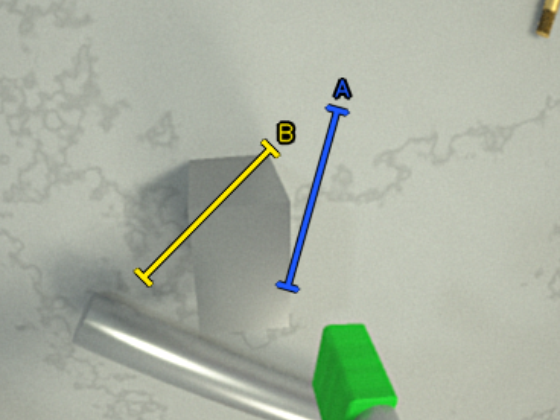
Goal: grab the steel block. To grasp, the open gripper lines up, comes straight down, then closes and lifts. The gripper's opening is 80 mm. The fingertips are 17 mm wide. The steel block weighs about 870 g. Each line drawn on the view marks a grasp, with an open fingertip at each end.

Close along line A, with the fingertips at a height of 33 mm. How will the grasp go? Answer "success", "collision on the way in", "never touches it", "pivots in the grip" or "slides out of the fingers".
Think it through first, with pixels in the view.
Open fingertips: (287, 286) and (337, 110)
Way in: a finger hits the steel block at (273, 317).
Answer: collision on the way in
